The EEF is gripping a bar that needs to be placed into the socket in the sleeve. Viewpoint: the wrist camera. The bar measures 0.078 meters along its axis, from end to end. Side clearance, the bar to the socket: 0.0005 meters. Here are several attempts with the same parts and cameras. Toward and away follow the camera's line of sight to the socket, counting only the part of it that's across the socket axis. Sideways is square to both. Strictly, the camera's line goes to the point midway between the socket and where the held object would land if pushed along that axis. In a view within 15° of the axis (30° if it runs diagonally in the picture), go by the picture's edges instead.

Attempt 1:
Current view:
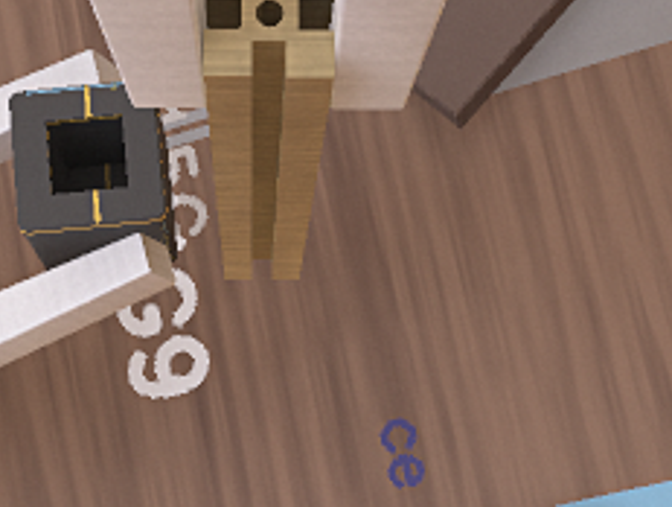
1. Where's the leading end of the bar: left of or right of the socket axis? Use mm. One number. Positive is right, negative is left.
21

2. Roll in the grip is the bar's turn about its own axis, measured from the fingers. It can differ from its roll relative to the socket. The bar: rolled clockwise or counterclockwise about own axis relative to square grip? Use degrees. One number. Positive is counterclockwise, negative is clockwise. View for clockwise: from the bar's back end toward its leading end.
0

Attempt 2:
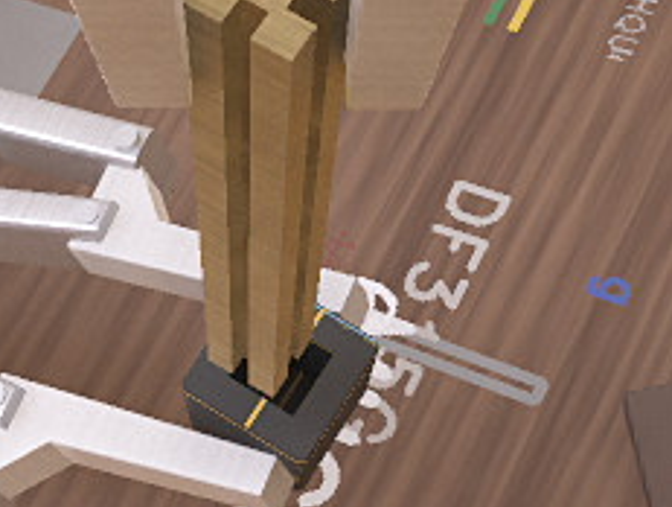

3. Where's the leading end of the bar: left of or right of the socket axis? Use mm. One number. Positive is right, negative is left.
-3

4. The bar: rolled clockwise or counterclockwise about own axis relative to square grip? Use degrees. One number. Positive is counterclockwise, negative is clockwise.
-31

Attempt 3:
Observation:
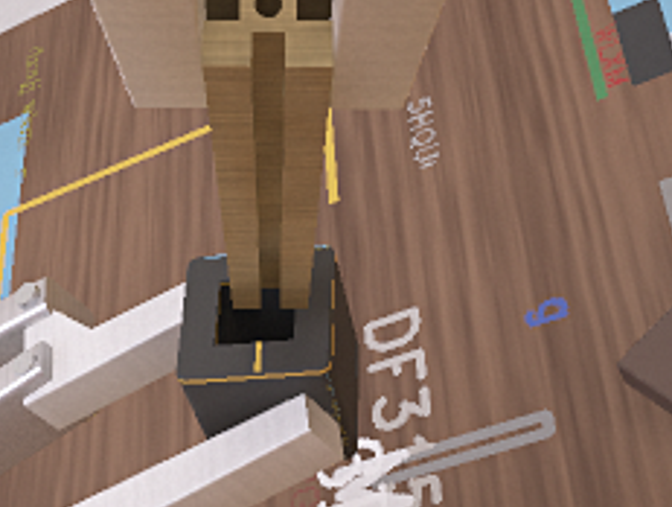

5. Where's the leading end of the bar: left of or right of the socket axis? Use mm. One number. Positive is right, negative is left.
4

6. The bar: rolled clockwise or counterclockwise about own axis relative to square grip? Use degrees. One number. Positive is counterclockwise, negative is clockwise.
0

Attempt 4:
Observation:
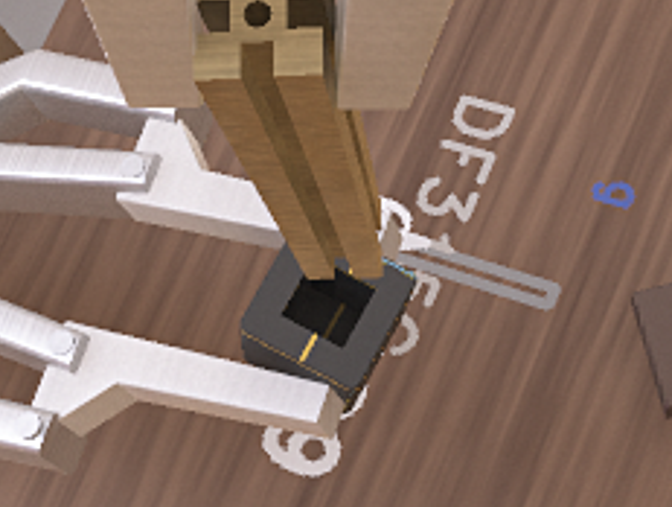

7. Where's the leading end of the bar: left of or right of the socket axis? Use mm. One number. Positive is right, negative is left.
1

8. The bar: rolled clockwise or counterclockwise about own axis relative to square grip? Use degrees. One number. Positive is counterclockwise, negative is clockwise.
0

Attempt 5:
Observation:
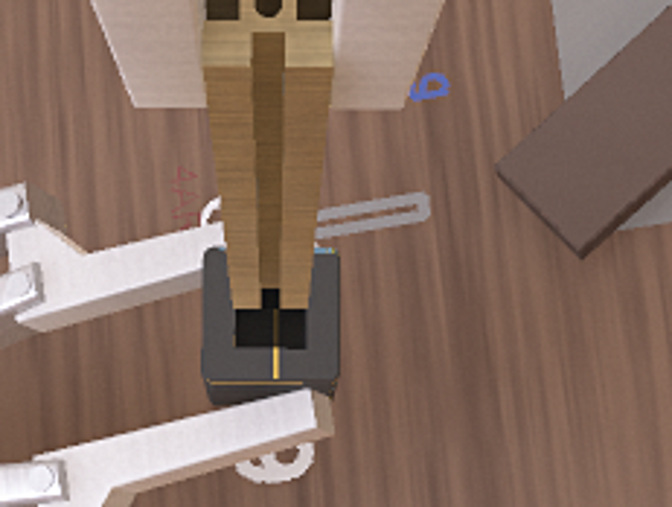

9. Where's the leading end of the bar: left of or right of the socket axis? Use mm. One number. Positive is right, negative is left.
0

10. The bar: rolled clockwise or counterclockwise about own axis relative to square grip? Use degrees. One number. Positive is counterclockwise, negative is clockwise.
0

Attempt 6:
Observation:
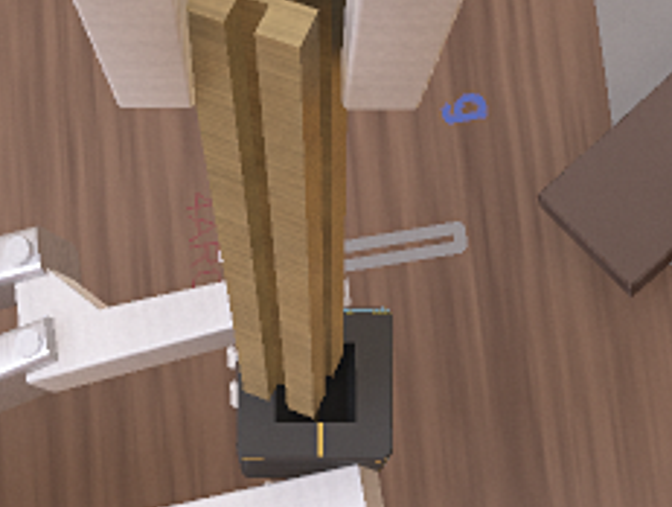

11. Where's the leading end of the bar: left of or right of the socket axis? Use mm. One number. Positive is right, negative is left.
-3

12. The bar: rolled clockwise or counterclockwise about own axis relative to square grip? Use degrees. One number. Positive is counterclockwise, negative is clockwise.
-23

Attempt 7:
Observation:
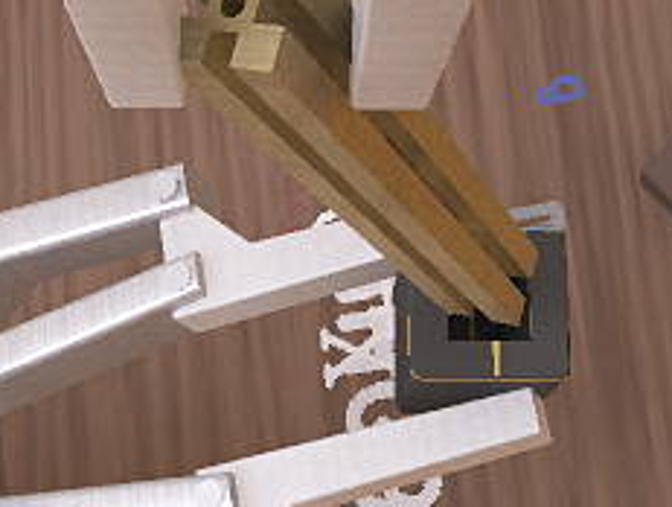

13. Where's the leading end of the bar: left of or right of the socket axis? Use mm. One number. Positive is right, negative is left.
-1

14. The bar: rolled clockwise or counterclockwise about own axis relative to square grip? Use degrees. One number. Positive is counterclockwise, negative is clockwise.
-17

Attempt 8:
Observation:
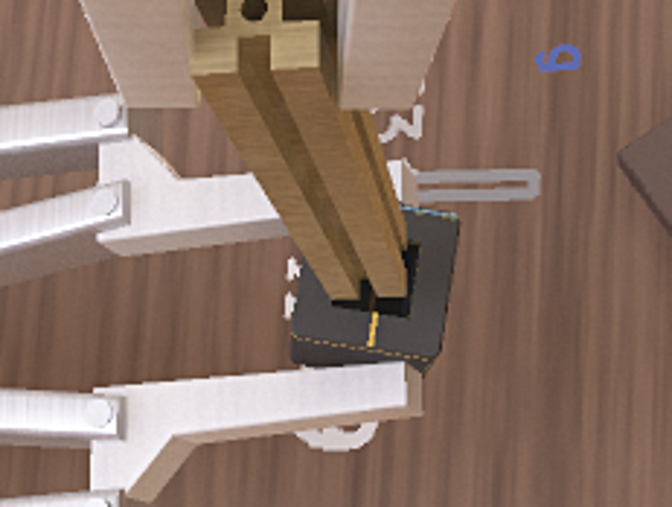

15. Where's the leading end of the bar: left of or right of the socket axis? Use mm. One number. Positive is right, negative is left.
-1

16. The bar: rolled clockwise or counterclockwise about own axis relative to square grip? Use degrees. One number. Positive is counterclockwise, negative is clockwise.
0
